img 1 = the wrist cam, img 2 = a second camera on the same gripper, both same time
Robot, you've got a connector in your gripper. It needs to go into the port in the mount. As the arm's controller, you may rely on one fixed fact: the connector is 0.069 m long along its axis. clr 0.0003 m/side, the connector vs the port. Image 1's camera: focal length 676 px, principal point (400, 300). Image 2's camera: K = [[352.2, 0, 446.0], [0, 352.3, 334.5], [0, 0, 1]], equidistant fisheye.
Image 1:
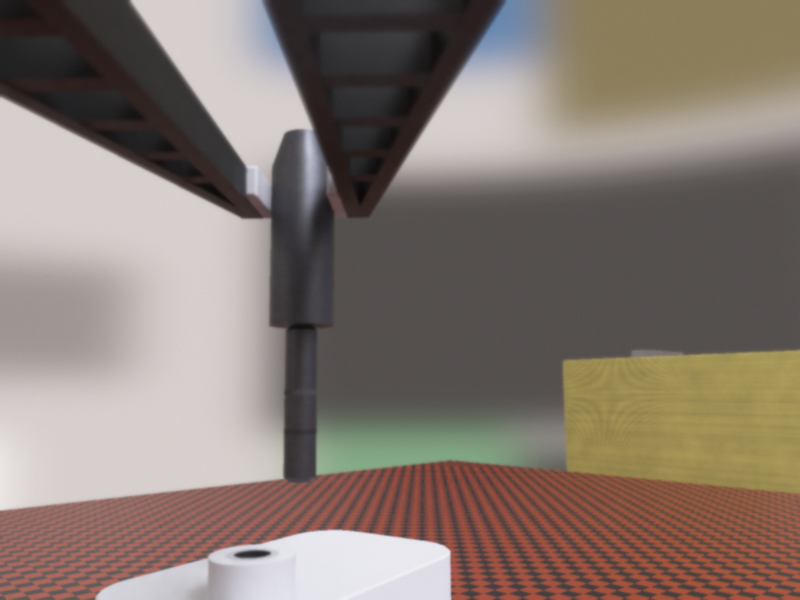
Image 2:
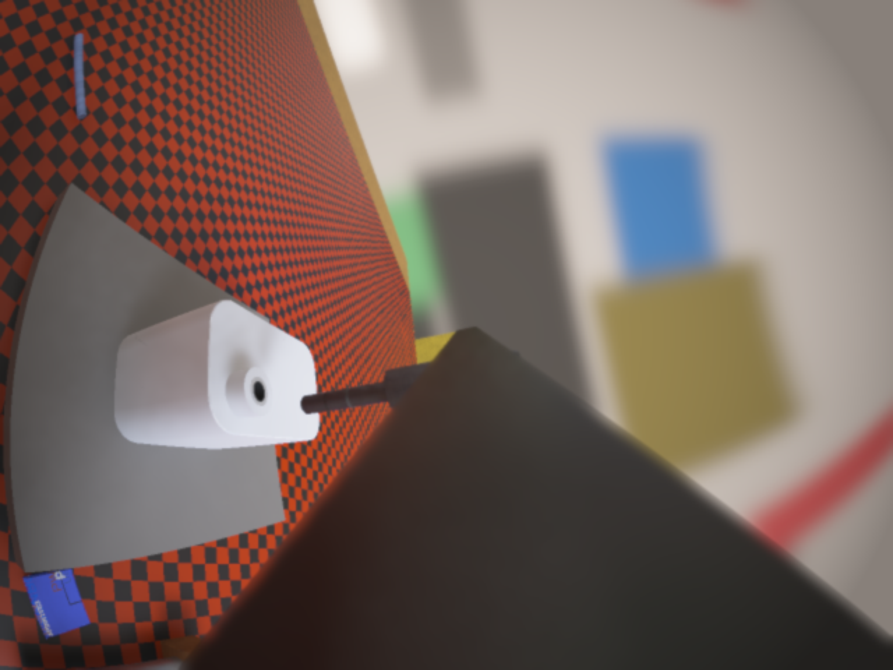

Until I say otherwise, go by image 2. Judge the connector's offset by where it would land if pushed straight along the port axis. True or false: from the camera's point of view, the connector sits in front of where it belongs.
False

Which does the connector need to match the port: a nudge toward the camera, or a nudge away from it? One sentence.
It needs a nudge toward the camera.

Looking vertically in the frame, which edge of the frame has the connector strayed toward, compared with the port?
The bottom edge
